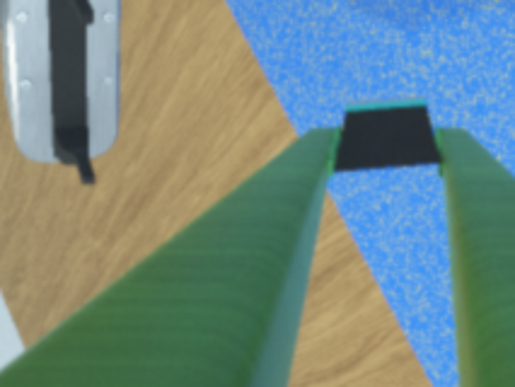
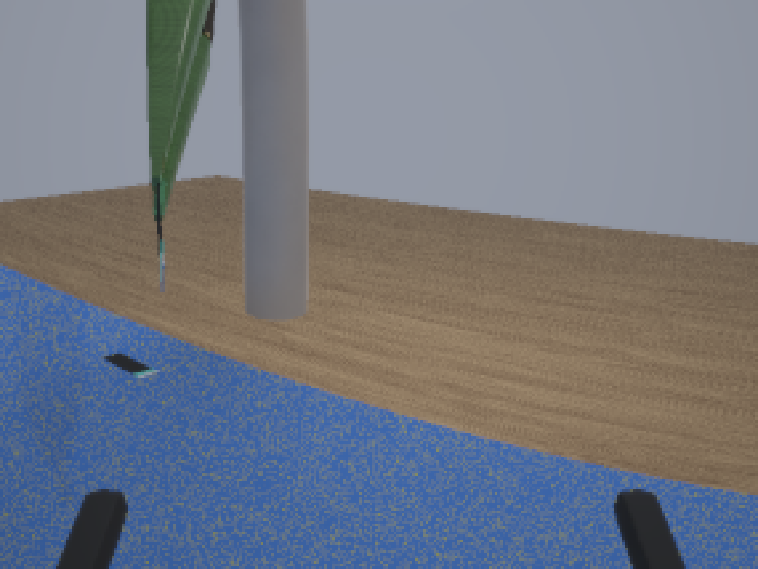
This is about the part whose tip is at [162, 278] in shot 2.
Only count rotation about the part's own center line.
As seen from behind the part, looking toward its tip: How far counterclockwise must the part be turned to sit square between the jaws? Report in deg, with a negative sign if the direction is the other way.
-4
